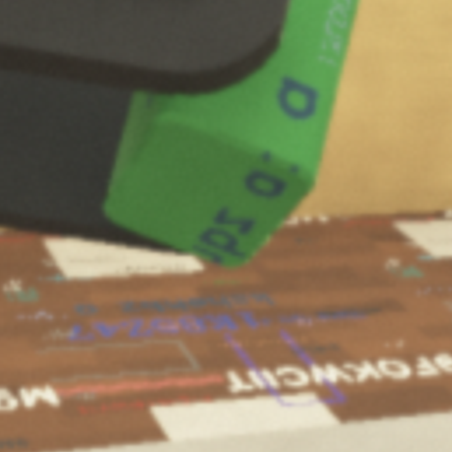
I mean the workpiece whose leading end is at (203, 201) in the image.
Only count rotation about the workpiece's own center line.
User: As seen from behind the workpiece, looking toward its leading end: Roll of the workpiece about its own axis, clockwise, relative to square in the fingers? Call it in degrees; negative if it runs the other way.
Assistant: -20

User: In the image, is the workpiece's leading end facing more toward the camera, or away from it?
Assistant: Toward

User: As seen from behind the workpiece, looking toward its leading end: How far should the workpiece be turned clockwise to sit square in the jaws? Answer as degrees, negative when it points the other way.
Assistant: 20
